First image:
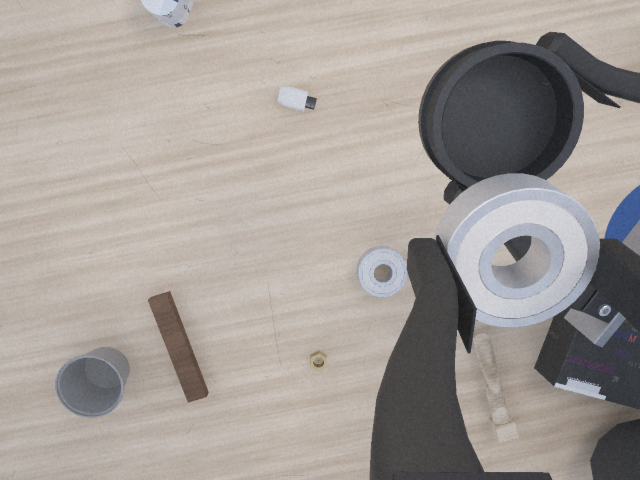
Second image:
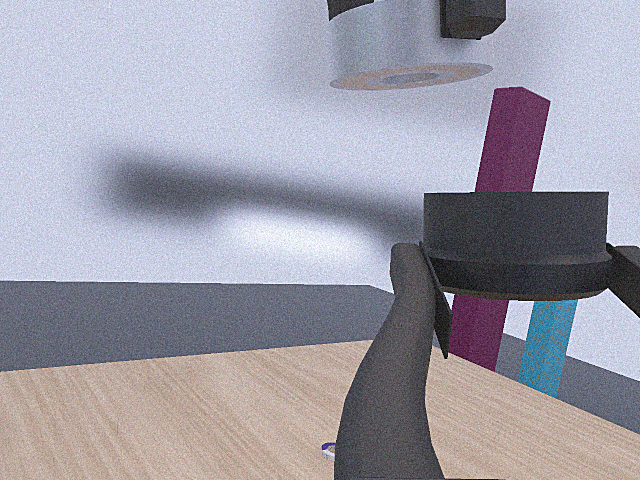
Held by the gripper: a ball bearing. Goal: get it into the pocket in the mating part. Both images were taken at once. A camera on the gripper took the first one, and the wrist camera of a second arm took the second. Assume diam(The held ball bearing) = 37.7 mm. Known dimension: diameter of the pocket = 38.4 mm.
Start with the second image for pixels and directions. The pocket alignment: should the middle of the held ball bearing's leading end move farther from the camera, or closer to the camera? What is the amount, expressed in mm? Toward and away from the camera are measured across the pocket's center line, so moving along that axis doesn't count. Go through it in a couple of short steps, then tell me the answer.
The second image: leading end at (409, 78), pocket at (510, 192)
The first image: leading end at (504, 242), pocket at (507, 122)
Let g be the gap along the axis, d the offset away from the second image's camera, and s the offset to the right in the second image
s ≈ -24.8 mm
In the second image it looks 26.9 mm out along the axis: 1.0 g - 0.01 d = 26.9
In the first image it looks 10.2 mm out along the axis: 0.3 g - 0.84 d + 0.45 s = 10.2
Solving: g = 26.7 mm, d = -15.9 mm
Answer: farther, 15.9 mm

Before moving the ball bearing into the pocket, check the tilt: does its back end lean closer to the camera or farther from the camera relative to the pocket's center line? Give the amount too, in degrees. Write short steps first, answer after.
Leading end at (409, 78)
10 mm back along its center line: (407, 33)
If it were straight, that would be at (409, 34)
The difference has a component of 1.3 px closer to the camera
At about 1.41 px/mm, that's 1.3 / 1.41 = 0.9 mm
Its back end leans asin(0.9 / 10) = 5° that way, so its leading end points farther from the camera
Answer: closer, 5 degrees

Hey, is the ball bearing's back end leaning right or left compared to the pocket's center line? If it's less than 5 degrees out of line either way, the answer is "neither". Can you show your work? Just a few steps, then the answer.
Leading end at (409, 78)
10 mm back along its center line: (407, 33)
If it were straight, that would be at (409, 34)
The difference has a component of 1.8 px left
At about 4.35 px/mm, that's 1.8 / 4.35 = 0.4 mm
Its back end leans asin(0.4 / 10) = 2° that way, so its leading end points right
Answer: neither

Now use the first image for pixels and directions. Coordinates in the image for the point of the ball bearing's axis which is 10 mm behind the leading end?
(517, 257)

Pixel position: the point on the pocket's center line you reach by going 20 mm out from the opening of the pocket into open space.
(530, 128)

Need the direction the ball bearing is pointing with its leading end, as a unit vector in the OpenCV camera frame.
[0.00, -0.41, 0.91]

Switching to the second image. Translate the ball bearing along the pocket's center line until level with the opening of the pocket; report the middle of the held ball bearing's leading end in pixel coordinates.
(407, 192)

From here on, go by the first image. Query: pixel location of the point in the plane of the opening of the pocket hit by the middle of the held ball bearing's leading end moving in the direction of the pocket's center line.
(479, 215)

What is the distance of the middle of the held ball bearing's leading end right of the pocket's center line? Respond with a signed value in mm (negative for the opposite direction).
-5.4
